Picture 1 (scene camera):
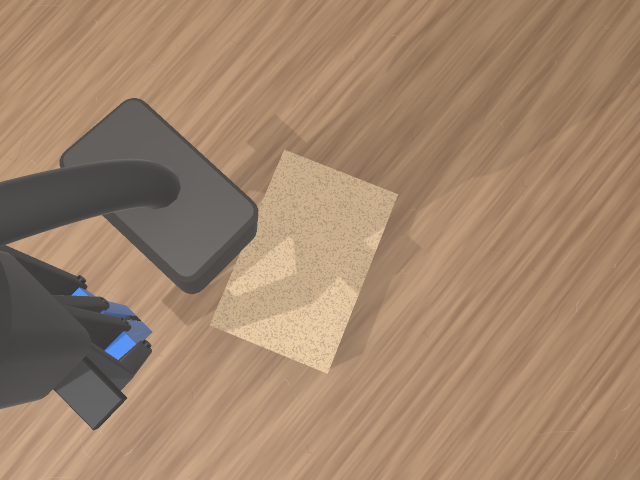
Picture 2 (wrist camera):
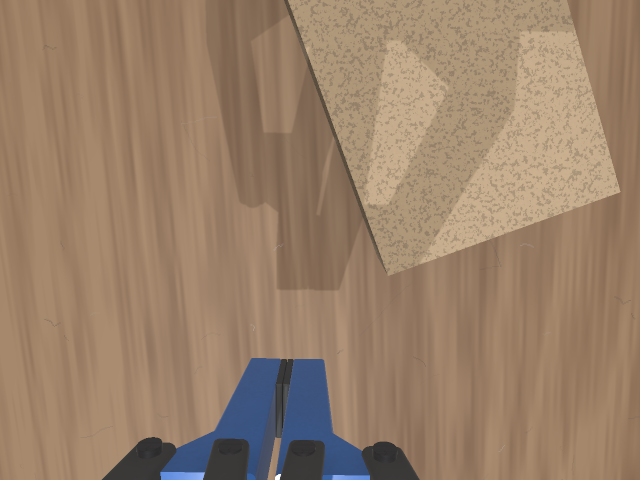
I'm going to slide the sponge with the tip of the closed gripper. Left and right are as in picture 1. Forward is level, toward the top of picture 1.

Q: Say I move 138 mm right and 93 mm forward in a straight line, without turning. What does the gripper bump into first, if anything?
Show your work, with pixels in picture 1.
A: Path of the gripper's tip: (129, 328) to (382, 160)
Height above the table: 40 mm to 40 mm
Nothing is in the way.
Answer: Nothing
